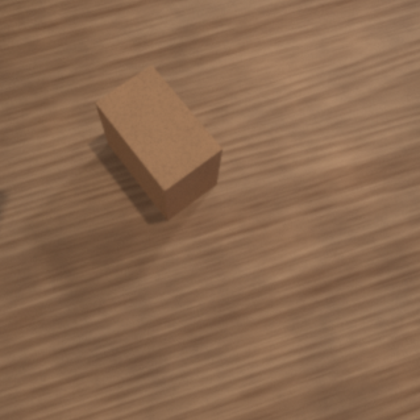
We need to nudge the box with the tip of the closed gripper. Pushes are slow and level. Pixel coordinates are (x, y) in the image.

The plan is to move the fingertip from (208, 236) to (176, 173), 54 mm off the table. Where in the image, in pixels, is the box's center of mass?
(159, 146)

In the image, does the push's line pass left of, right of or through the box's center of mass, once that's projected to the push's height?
Through it

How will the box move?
It slides along with almost no turn.
